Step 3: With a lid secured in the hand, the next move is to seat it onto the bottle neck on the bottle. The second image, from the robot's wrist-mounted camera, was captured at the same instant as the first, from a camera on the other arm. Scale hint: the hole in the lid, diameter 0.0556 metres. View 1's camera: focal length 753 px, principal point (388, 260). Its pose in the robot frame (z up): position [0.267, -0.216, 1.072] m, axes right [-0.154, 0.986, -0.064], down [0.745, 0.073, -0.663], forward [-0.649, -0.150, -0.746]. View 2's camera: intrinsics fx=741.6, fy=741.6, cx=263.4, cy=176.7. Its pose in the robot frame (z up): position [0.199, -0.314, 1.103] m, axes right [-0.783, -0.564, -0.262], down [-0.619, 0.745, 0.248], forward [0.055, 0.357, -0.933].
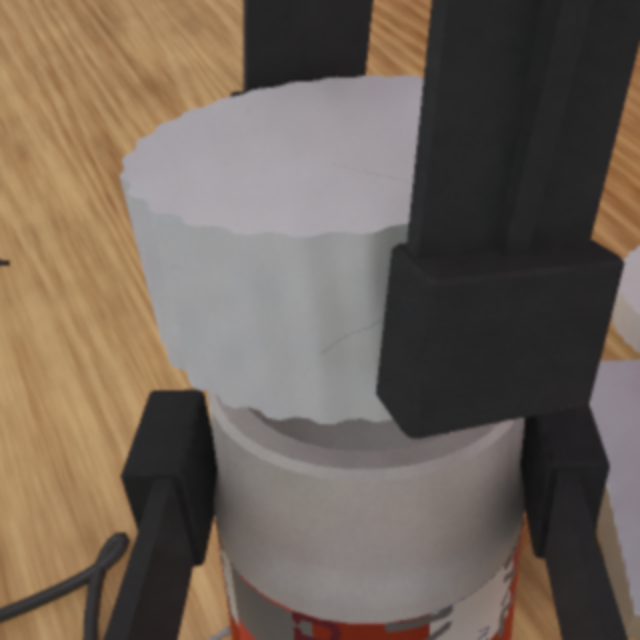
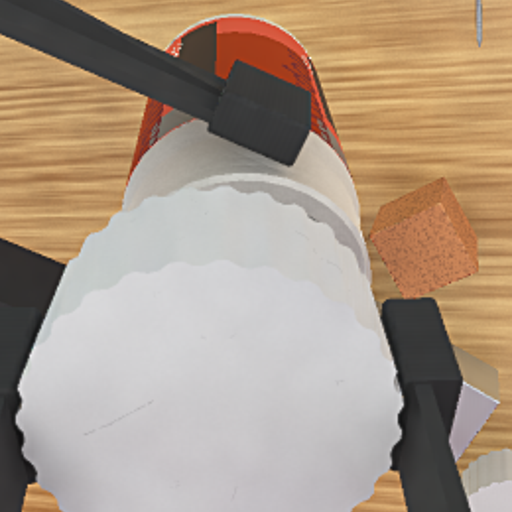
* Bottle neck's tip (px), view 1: (368, 364)
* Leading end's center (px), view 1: (359, 291)
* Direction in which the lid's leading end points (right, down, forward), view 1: [0.06, 0.87, 0.49]
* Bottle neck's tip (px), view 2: (243, 290)
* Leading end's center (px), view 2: (215, 332)
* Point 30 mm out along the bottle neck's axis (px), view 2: (248, 391)
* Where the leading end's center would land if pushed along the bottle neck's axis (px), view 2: (216, 276)
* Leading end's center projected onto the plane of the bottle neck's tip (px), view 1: (361, 387)
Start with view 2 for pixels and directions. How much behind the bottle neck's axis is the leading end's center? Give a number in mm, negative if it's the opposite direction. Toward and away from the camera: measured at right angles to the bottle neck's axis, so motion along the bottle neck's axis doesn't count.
-3.6
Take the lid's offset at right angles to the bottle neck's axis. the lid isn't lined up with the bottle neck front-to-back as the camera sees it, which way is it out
forward, toward the camera
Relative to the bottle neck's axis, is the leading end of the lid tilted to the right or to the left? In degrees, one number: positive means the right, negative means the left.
+1
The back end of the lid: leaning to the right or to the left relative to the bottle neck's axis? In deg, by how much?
1° left
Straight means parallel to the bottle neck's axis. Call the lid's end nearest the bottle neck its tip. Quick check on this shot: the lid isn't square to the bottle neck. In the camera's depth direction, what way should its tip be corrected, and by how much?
Toward the camera, 4°
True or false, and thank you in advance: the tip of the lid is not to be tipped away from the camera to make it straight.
True
